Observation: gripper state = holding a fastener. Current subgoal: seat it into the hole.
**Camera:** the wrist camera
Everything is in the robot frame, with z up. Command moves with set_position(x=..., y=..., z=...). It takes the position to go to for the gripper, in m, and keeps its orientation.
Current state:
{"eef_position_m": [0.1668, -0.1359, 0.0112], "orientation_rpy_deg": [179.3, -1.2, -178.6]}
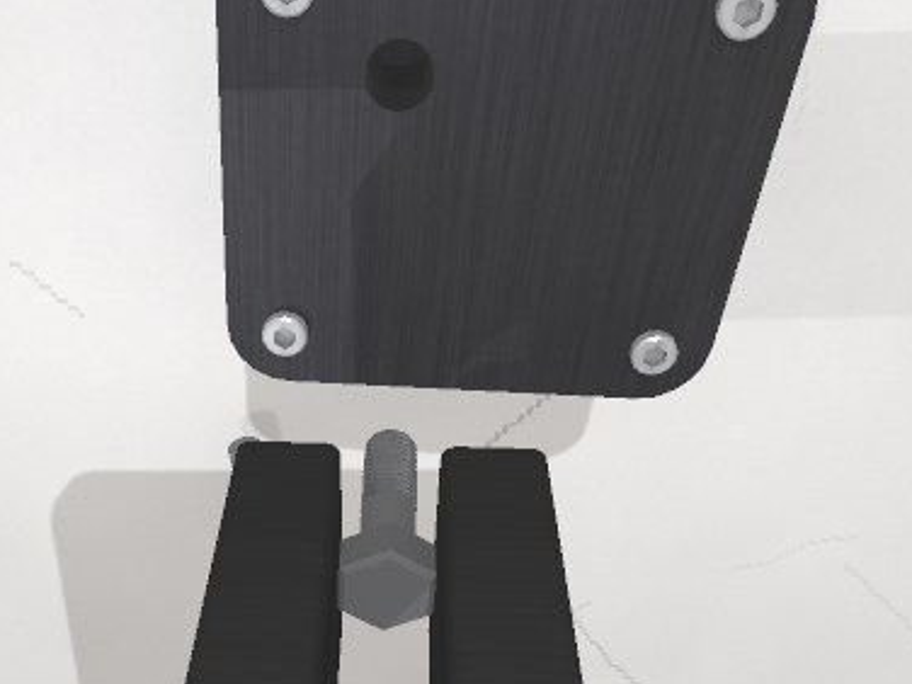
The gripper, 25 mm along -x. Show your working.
Now at [0.1668, -0.1359, 0.0112]
Move by [-0.0250, 0.0000, 0.0000]
x: 0.1668 - 0.0250 = 0.1418
y: -0.1359 + 0.0000 = -0.1359
z: 0.0112 + 0.0000 = 0.0112
=> set_position(x=0.1418, y=-0.1359, z=0.0112)

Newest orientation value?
[179.3, -1.2, -178.6]
